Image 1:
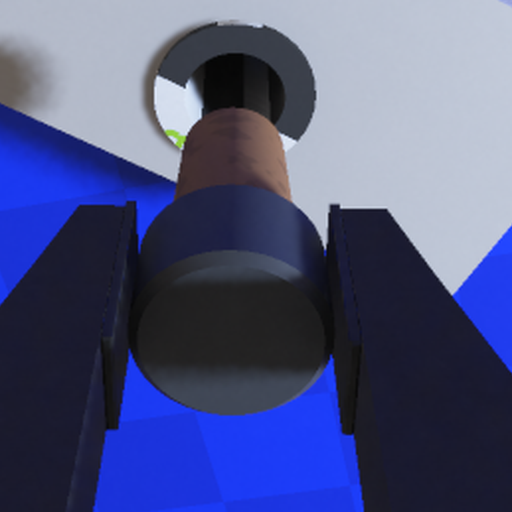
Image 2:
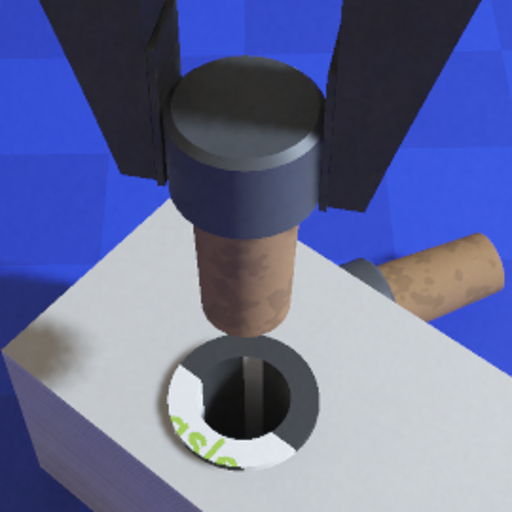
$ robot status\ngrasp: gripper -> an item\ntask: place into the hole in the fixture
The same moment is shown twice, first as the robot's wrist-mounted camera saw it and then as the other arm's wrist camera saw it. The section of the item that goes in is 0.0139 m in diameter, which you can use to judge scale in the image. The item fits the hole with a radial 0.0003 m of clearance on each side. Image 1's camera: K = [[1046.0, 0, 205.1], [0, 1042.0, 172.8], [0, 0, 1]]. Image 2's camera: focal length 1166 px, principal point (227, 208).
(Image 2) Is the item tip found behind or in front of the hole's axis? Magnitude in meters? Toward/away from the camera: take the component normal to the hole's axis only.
0.0035 m behind

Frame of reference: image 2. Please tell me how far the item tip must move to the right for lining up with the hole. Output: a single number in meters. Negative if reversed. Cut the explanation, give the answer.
-0.0007

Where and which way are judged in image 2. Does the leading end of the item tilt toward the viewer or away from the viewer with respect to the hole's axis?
Toward

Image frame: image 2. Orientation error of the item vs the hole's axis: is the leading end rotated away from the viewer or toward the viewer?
Toward

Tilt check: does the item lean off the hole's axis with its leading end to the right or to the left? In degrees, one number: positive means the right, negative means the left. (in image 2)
-1

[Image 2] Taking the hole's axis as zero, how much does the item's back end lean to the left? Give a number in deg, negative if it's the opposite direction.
-1
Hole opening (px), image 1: (234, 98)
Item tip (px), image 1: (233, 153)
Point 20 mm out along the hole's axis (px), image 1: (233, 171)
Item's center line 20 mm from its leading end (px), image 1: (232, 239)
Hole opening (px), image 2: (243, 397)
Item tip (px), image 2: (246, 300)
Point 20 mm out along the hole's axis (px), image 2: (241, 326)
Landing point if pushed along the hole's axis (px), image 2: (247, 377)
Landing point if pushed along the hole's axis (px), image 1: (234, 76)
